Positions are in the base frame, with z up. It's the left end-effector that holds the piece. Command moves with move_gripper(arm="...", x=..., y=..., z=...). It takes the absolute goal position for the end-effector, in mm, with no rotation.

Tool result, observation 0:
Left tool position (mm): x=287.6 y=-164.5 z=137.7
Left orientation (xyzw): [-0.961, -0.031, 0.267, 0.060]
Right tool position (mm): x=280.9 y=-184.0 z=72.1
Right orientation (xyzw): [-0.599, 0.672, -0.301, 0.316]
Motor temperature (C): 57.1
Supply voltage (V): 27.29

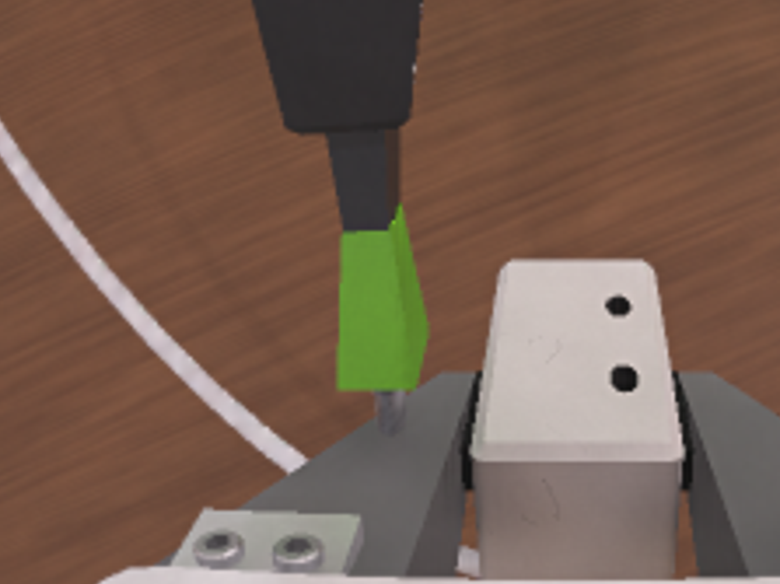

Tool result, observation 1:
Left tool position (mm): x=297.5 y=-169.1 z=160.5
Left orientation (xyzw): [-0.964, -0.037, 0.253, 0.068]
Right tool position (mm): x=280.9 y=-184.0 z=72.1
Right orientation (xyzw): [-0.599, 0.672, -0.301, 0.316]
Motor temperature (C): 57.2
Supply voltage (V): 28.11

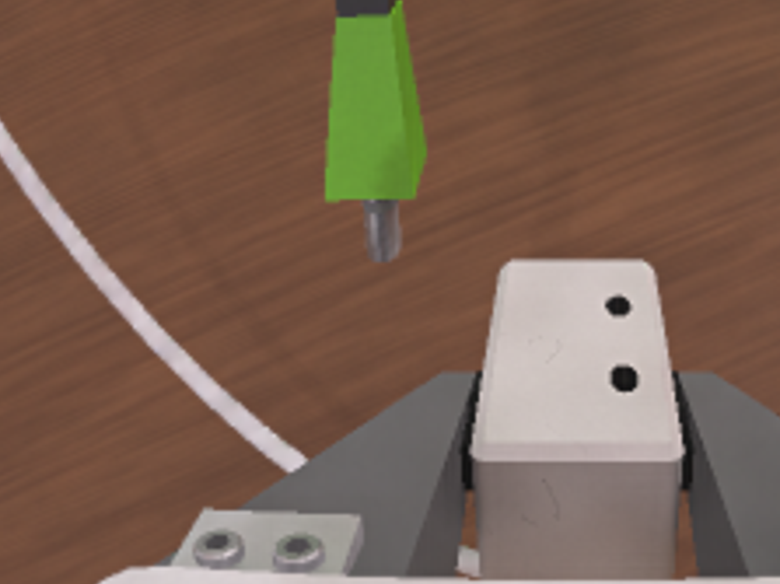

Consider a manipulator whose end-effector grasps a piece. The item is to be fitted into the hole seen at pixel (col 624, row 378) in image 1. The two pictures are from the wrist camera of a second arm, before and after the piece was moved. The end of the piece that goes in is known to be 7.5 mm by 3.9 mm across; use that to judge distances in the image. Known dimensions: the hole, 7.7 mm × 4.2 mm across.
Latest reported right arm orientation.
[-0.599, 0.672, -0.301, 0.316]
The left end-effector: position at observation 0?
x=287.6 y=-164.5 z=137.7
